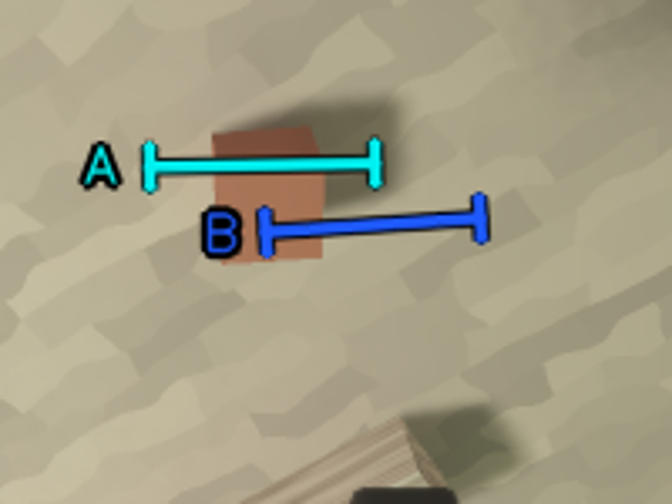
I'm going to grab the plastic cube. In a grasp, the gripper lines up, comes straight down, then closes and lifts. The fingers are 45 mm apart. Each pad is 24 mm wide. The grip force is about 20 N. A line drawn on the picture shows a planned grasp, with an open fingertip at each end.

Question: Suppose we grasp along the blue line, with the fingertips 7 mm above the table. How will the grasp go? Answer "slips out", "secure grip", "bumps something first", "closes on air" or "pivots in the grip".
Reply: bumps something first
